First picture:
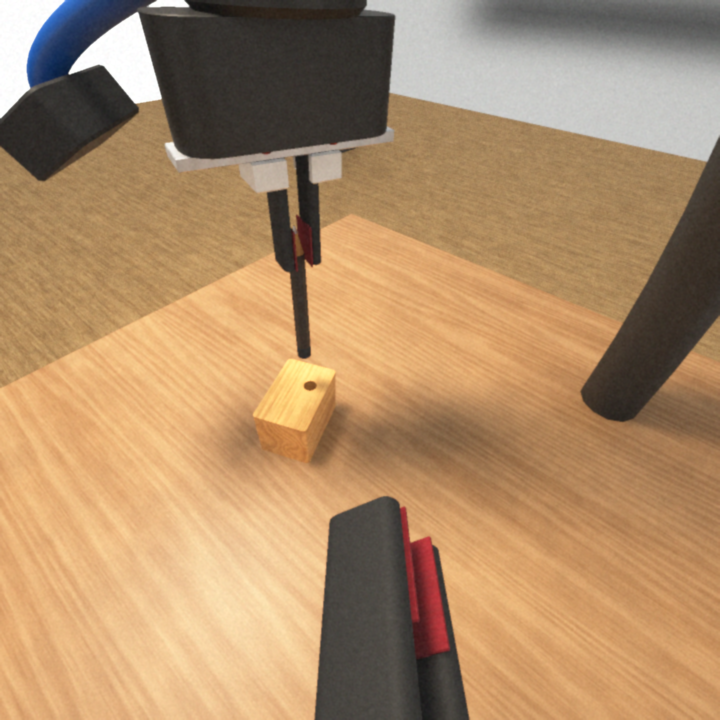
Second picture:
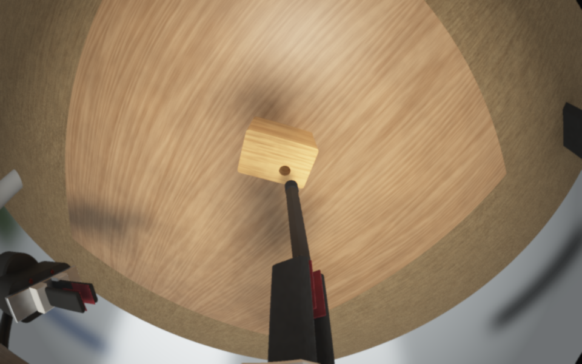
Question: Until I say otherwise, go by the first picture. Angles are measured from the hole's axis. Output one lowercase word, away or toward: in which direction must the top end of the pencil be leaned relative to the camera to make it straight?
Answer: toward

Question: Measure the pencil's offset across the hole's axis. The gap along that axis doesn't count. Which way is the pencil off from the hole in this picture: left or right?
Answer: left

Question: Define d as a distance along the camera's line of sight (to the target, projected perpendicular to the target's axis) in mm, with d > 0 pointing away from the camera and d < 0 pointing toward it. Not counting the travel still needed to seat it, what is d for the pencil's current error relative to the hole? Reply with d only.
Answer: 6

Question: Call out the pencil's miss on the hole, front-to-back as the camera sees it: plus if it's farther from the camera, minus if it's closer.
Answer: +6 mm

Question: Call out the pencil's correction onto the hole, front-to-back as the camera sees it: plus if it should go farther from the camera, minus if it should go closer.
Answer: -6 mm
